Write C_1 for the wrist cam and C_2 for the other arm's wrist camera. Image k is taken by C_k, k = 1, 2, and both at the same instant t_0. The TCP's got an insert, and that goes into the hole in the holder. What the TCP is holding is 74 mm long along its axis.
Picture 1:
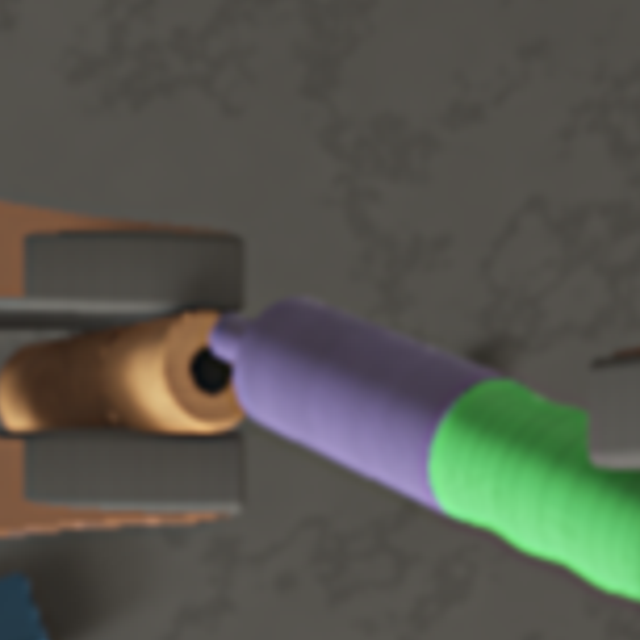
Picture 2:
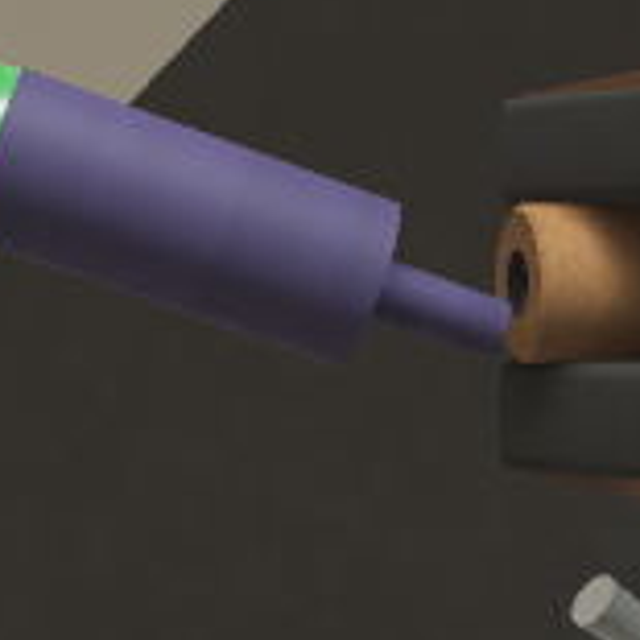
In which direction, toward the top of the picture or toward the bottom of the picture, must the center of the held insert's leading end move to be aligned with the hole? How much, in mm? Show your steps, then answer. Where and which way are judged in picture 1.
Tip at (228, 334), hole at (211, 370)
Gap along the axis ≈ 0.8 mm
Pushed straight in, it lands at (223, 335)
Its miss has a component of 33.0 px toward the top of the picture
Scale that way ≈ 10.87 px/mm
Offset = 33.0 / 10.87 = 3.0 mm
Answer: Down, 3.0 mm
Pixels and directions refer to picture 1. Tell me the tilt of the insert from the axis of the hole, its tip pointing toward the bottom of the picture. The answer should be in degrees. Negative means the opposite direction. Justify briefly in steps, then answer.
Tip at (228, 334)
50 mm back along its center line: (602, 500)
If it were straight, that would be at (590, 274)
The difference has a component of 227.0 px toward the bottom of the picture
At about 13.36 px/mm, that's 227.0 / 13.36 = 17.0 mm
Its rear end leans asin(17.0 / 50) = 20° that way, so its tip points toward the top of the picture
Answer: -20
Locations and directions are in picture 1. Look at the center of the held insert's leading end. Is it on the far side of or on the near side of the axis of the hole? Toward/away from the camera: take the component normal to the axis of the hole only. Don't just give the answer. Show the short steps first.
Picture 1: tip at (228, 334), hole at (211, 370)
Picture 2: tip at (499, 331), hole at (517, 283)
Let g be the gap along the axis, d the offset away from picture 1's camera, and s the offset downward in picture 1
s ≈ -3.0 mm
In picture 1 it looks 2.1 mm out along the axis: 0.53 g + 0.85 d + 0.01 s = 2.1
In picture 2 it looks 1.2 mm out along the axis: 0.95 g + 0.3 d + 0.06 s = 1.2
Solving: g = 0.8 mm, d = 2.0 mm
Answer: Far side
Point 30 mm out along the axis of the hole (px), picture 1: (406, 342)
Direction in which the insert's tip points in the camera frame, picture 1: [-0.67, -0.32, 0.67]
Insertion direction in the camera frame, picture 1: [-0.65, 0.01, 0.76]
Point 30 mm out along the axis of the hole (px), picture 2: (79, 283)
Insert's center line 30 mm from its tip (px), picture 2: (88, 185)
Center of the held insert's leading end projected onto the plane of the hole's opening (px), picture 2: (511, 331)
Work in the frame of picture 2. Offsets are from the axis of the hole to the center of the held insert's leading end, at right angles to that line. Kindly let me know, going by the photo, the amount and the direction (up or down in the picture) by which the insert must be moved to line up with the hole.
Up, 3.3 mm
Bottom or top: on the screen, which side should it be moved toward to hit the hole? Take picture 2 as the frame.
top
